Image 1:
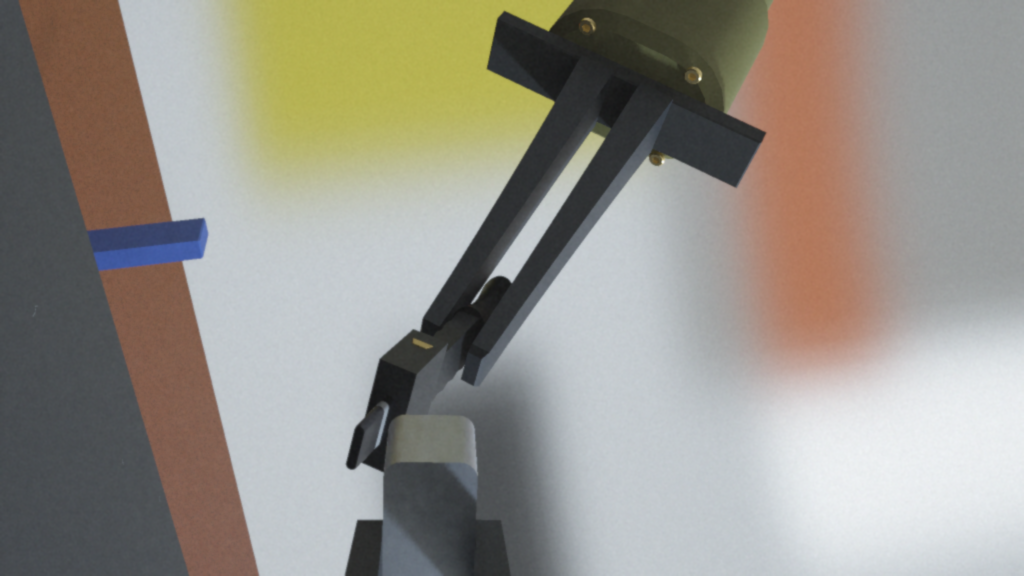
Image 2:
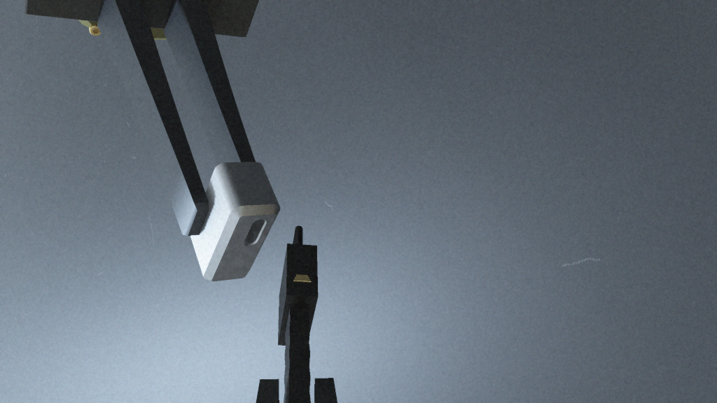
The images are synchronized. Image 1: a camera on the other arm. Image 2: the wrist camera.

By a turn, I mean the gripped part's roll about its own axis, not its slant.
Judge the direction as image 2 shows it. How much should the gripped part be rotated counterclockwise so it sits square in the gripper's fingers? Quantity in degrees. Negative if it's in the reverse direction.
6
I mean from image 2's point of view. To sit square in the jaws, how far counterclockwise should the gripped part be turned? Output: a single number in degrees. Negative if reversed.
6
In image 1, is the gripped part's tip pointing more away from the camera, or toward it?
Toward
